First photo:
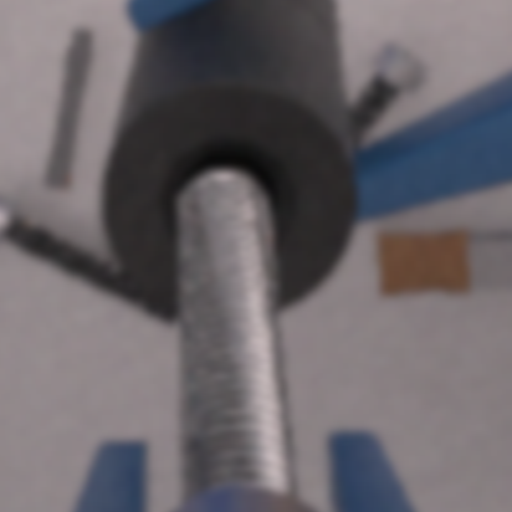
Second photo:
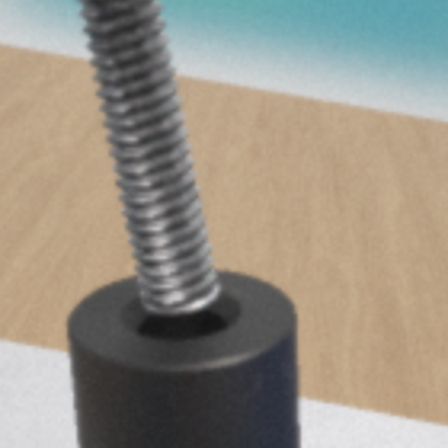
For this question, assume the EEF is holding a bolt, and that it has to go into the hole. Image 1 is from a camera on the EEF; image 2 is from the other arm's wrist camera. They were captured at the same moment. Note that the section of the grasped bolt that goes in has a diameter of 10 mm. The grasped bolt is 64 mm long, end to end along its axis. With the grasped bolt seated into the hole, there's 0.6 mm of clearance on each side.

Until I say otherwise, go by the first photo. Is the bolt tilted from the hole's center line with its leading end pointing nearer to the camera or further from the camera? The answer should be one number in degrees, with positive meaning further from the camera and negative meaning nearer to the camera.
-7

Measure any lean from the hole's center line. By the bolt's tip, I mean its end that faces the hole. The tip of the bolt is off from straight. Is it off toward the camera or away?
toward

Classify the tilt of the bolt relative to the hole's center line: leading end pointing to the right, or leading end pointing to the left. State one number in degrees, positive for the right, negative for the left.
-4

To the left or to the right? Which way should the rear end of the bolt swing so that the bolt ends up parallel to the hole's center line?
left
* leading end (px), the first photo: (223, 210)
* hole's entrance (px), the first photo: (228, 204)
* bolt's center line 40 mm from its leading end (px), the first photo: (235, 437)
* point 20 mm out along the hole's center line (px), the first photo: (222, 282)
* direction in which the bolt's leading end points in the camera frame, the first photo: [-0.02, -0.34, 0.94]
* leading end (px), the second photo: (181, 298)
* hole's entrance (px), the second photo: (181, 312)
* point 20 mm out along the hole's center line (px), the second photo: (171, 159)
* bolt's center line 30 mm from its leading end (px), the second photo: (132, 66)
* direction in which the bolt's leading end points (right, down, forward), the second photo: [0.19, 0.94, 0.30]
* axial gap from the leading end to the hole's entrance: 1.6 mm
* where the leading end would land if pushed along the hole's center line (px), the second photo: (182, 310)
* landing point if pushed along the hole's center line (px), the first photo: (223, 204)

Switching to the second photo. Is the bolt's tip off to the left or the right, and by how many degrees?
The right, 8°
